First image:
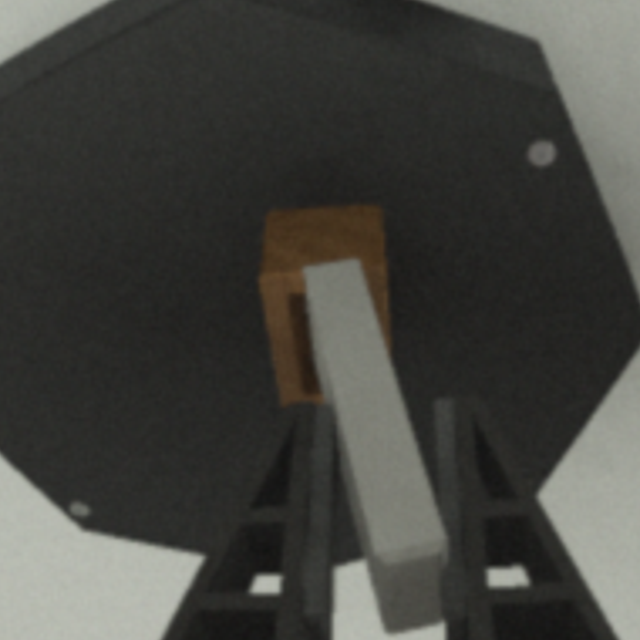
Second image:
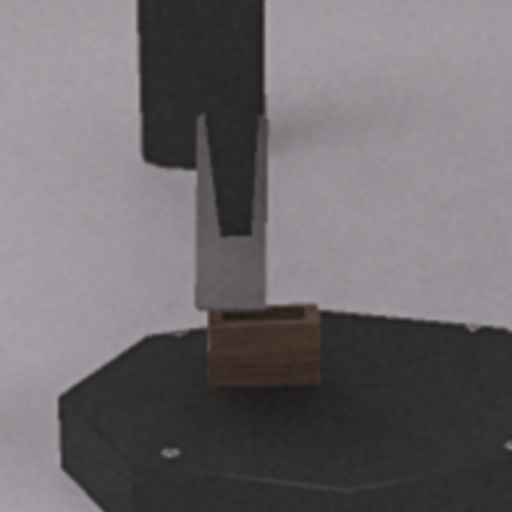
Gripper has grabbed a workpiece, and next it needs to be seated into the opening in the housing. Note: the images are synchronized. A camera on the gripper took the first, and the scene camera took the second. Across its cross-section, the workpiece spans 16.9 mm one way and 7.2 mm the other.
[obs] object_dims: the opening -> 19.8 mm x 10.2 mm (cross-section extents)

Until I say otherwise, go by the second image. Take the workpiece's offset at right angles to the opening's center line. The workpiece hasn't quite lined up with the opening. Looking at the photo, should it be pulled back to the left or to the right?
It should be pulled back to the right.
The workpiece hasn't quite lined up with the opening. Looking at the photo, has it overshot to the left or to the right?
It has overshot to the left.
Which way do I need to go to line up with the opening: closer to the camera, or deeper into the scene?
Closer to the camera.
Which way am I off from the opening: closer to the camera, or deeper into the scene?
Deeper into the scene.
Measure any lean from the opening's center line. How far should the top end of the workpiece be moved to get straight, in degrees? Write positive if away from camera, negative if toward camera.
-10°
